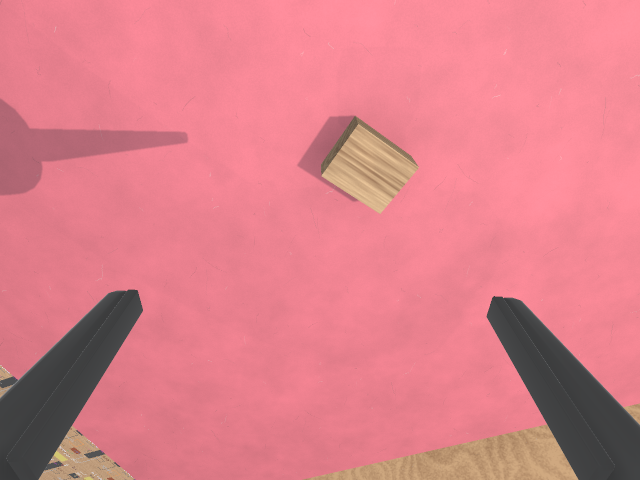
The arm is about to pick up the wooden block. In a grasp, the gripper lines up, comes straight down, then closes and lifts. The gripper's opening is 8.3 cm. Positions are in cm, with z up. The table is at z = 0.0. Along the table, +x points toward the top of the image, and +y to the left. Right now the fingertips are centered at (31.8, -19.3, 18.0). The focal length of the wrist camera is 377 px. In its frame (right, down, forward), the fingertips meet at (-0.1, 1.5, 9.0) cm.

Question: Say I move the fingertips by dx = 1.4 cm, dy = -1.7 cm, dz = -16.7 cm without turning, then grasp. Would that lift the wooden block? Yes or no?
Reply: No
